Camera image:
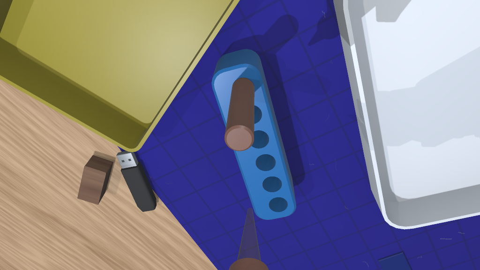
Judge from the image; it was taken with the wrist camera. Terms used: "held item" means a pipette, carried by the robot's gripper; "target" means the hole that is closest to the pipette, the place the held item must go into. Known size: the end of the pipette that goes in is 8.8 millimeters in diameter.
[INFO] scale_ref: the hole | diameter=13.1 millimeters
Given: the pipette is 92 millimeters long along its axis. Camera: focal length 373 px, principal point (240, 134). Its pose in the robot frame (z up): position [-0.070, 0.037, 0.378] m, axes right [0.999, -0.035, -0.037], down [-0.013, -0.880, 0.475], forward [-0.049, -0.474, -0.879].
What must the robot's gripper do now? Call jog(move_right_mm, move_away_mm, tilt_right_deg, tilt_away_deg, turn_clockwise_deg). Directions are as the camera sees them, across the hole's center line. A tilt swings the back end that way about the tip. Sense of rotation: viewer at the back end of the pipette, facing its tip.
jog(-0.4, -0.3, 0, 0, 0)
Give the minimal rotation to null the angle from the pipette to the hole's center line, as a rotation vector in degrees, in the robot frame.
[0, 0, 0]
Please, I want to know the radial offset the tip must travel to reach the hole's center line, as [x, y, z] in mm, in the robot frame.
[-0.4, 0.3, 0.0]
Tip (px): (250, 209)
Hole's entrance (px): (251, 114)
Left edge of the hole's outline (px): (240, 114)
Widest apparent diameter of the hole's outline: 21 px
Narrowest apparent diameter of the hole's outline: 19 px
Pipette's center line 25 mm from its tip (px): (249, 257)
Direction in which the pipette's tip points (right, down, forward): [0.04, -0.48, 0.88]
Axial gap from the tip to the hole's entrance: 87.8 mm
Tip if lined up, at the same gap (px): (249, 208)
